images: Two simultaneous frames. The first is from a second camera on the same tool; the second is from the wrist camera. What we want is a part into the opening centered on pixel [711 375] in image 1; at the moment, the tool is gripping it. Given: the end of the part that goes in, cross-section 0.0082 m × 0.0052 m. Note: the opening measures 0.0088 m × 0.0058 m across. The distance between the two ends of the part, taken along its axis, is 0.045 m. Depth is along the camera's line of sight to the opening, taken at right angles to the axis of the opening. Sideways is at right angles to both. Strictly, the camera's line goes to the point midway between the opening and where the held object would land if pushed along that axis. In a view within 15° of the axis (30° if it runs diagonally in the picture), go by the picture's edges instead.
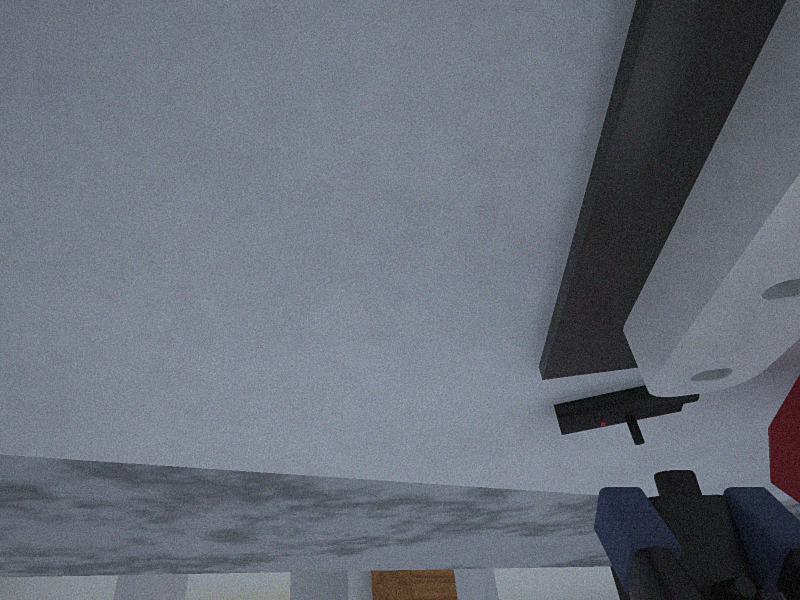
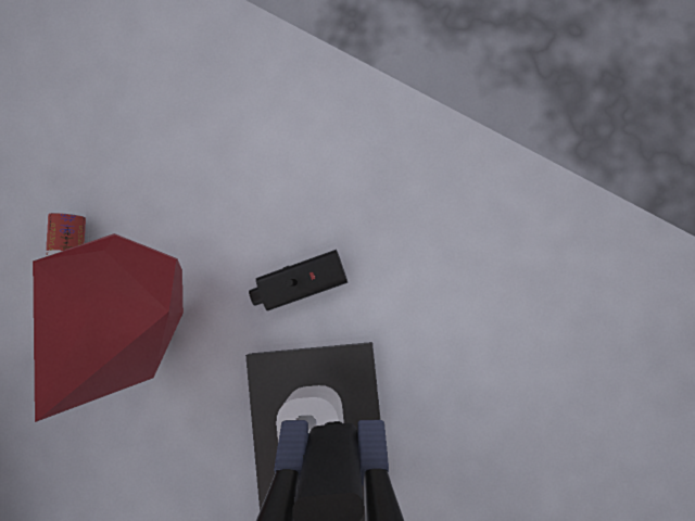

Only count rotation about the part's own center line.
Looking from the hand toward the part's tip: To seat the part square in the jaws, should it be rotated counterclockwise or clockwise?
Clockwise
